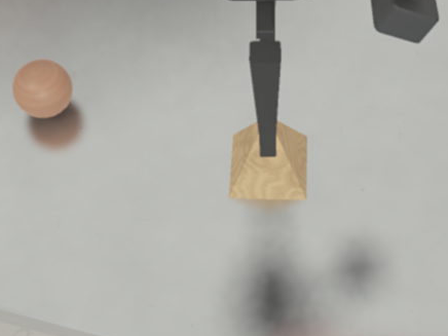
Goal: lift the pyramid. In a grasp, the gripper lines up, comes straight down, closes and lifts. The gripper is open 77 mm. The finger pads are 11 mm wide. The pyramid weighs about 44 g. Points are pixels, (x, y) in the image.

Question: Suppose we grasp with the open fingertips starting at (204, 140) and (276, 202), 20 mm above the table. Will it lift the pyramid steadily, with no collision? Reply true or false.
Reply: false
